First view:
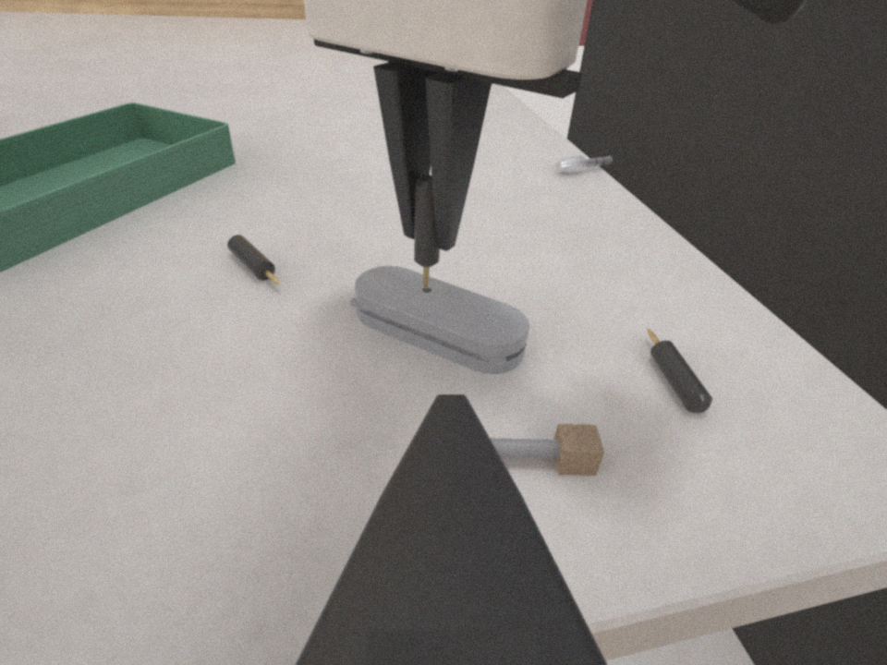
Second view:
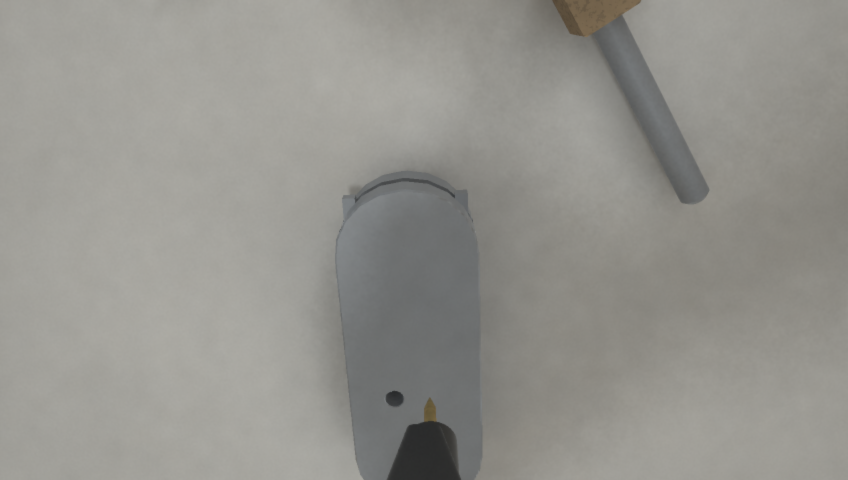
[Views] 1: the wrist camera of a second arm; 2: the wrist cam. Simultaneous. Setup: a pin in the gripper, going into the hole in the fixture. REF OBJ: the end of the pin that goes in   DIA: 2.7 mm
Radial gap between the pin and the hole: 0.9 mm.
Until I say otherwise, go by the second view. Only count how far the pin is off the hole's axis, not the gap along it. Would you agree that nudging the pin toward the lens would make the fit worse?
Yes
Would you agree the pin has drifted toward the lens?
Yes
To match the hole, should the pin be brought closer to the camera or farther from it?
Farther
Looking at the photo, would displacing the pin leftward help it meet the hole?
Yes
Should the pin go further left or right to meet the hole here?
left
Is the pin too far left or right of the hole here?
right
